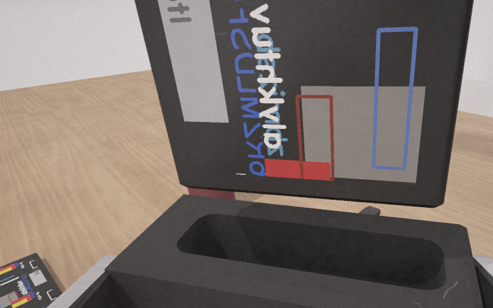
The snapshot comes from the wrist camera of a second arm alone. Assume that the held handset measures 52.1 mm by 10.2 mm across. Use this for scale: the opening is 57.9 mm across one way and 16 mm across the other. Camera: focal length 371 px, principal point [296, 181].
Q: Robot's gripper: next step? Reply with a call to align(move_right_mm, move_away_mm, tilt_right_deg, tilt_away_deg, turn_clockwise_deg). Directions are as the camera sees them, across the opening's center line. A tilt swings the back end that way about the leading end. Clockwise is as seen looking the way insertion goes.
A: align(-0.6, -0.4, 1, 1, 1)
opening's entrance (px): [304, 245]
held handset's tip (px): [304, 188]
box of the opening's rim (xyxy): [177, 214, 445, 289]
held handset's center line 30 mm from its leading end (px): [294, 29]
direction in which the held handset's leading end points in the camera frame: [0.07, 0.88, 0.48]
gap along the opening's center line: 14.2 mm
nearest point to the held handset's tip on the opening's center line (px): [301, 189]
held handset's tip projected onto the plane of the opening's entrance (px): [307, 244]
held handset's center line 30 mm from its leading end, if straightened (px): [298, 29]
